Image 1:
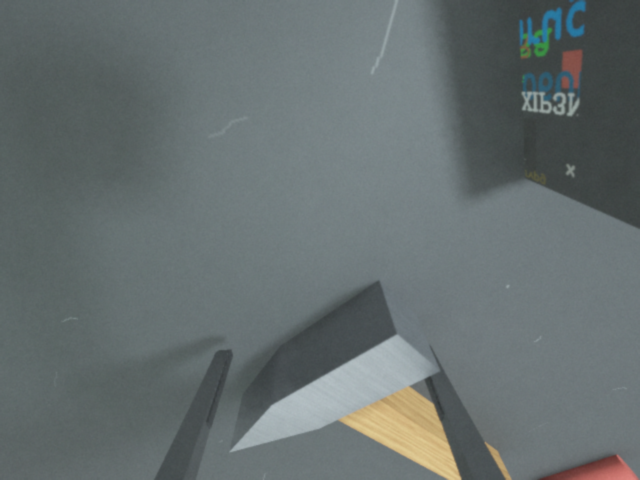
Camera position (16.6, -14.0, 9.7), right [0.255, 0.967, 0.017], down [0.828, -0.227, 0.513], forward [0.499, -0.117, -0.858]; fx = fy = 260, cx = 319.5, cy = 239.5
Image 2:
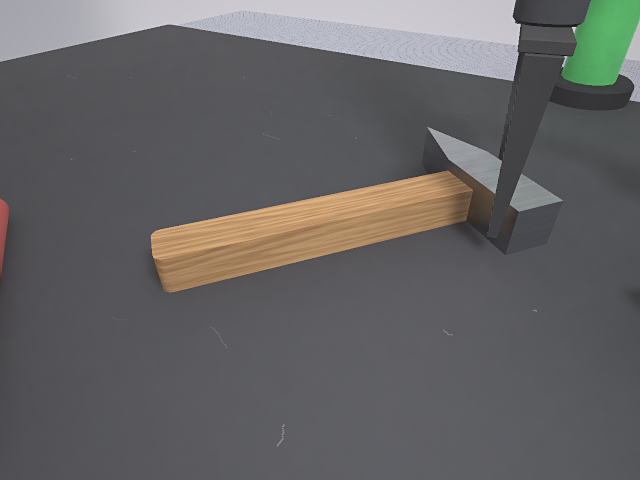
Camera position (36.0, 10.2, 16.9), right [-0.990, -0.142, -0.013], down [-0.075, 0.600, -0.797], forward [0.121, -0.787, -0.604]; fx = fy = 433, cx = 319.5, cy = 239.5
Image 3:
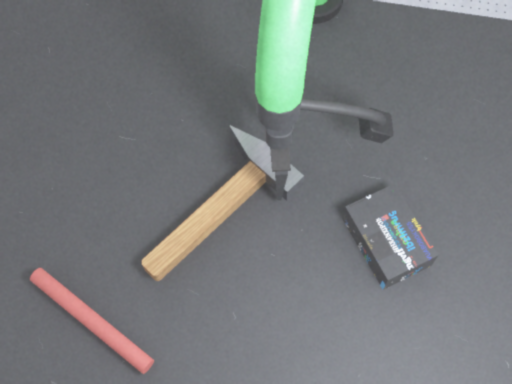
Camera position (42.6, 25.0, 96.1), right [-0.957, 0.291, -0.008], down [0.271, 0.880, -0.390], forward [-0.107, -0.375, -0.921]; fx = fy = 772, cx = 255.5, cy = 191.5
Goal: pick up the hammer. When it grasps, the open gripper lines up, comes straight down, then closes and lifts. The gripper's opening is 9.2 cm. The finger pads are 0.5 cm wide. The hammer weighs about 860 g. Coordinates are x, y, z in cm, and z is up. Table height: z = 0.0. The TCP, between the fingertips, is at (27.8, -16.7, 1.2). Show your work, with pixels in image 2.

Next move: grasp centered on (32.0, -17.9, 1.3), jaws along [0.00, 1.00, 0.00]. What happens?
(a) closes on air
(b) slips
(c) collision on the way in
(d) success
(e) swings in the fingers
Open fingertips: (436, 217) and (428, 153)
Their height above the table: 1.3 cm
Way in: a finger hits the hammer at (429, 131).
Answer: c
